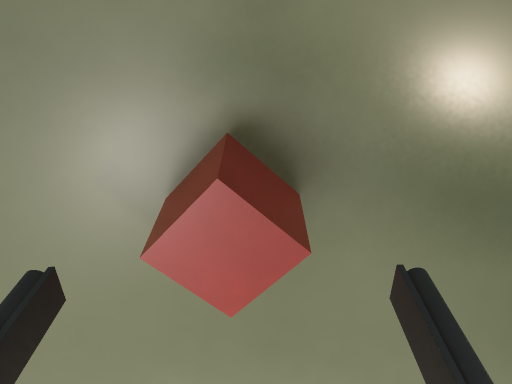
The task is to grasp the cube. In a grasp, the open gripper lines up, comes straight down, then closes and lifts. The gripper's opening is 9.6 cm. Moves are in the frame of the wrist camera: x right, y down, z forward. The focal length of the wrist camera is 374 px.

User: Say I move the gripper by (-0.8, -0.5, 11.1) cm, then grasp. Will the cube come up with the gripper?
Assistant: Yes.
